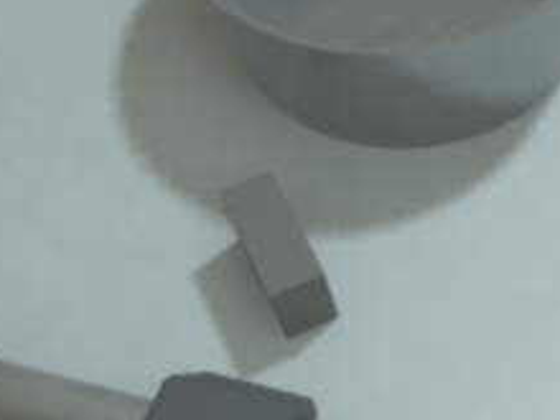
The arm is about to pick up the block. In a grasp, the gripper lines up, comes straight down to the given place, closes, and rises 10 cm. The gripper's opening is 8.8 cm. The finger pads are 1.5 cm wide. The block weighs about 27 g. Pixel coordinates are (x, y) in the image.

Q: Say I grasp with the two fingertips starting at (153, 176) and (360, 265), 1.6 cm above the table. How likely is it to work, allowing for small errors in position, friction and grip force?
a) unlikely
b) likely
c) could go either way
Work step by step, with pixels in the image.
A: Way in: clear.
The fingers overlap it by 1.4 cm from their tips.
Width at the pads: 3.4 cm
Once gripped, the pads press on it about 10° from head-on.
Weight: about 27 g
Center of mass: (279, 255), 1.1 cm horizontally from the middle of where it's gripped
The pads can hold that.
Answer: b
